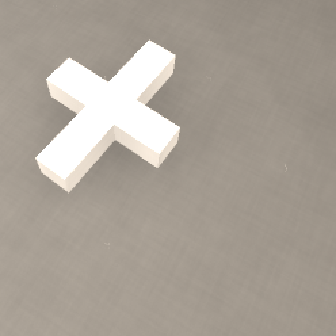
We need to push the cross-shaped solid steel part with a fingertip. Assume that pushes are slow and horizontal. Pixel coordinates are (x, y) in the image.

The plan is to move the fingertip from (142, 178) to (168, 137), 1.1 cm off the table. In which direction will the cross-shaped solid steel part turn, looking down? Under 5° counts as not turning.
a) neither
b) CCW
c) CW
b
